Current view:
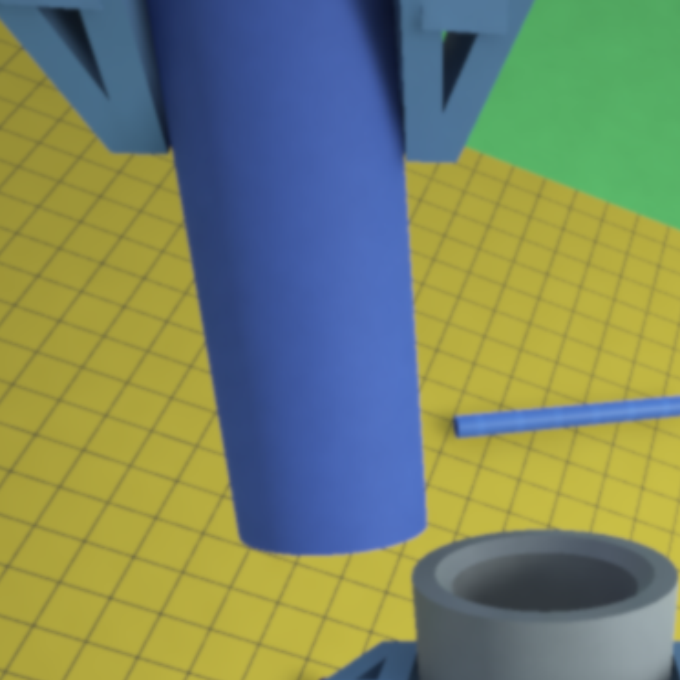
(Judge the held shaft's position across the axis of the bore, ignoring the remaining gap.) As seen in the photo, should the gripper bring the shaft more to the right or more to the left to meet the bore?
It should bring it more to the right.

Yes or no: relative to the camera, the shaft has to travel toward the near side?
Yes

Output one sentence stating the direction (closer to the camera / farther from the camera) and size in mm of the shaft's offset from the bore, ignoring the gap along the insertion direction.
The shaft is 6.3 mm farther from the camera.

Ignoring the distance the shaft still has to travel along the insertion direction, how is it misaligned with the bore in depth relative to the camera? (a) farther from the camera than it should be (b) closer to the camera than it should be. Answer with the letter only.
a
